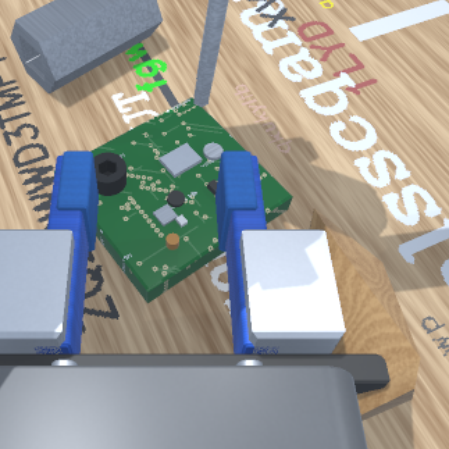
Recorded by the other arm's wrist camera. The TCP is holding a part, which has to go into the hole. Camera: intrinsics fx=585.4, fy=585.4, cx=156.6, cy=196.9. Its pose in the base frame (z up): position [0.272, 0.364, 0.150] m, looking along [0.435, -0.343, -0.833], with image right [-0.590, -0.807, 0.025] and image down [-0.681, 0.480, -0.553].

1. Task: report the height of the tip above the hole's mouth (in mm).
6 mm

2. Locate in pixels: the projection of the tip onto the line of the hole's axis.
[106, 153]

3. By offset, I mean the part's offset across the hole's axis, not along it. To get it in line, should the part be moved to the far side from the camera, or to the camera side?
To the camera side, 21 mm.

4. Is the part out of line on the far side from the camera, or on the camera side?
On the far side from the camera, 21 mm.

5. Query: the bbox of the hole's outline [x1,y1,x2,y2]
[98, 159, 116, 174]

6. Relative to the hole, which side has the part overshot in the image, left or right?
Right

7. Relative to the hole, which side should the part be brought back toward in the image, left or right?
Left

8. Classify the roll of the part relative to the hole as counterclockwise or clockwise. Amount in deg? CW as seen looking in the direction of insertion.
clockwise, 4.8 degrees

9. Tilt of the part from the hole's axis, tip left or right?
left

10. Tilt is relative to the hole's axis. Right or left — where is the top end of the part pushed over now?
It is pushed over to the right.

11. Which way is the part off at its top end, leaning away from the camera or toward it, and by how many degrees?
Toward the camera, 2.8°

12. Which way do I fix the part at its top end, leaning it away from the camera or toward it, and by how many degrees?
Away from the camera, 2.8°

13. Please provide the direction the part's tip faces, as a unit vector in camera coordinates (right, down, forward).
[-0.05, 0.51, 0.86]

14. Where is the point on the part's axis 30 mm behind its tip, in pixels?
[213, 27]

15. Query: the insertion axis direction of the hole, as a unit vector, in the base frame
[0.00, 0.00, -1.00]

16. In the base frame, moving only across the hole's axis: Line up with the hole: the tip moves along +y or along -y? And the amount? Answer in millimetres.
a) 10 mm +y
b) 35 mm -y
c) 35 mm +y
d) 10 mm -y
c

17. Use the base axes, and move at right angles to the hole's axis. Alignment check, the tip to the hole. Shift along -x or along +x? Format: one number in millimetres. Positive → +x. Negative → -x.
0

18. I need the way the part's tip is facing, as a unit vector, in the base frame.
[0.06, -0.01, -1.00]

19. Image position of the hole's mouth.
[107, 167]

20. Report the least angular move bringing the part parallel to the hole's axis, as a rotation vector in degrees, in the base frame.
[0, 3, 0]

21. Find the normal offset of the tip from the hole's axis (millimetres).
35 mm
